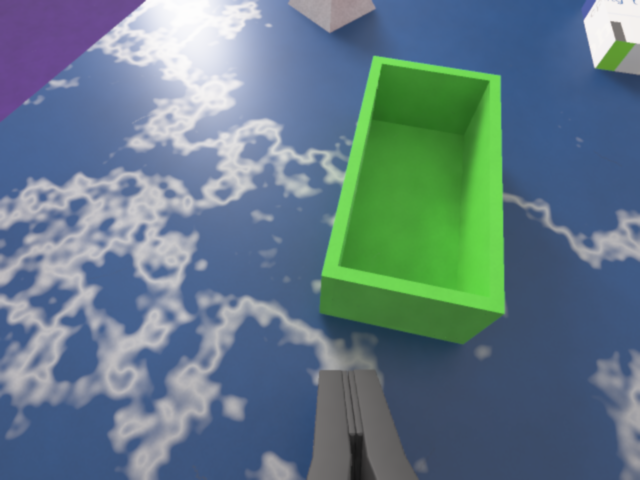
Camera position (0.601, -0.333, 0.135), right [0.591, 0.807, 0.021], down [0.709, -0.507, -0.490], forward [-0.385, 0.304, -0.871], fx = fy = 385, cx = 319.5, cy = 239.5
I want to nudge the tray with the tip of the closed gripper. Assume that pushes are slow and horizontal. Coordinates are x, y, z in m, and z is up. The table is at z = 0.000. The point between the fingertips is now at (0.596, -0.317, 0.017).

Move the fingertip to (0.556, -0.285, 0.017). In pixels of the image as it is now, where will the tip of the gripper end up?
(347, 244)

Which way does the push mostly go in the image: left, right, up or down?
up

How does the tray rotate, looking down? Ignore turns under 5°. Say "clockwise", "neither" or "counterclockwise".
clockwise

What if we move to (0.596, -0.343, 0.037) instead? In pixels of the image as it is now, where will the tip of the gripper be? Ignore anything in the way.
(259, 468)

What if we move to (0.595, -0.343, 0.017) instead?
(266, 464)

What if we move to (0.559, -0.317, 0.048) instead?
(265, 259)

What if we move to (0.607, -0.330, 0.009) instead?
(333, 468)

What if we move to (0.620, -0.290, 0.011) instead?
(468, 418)
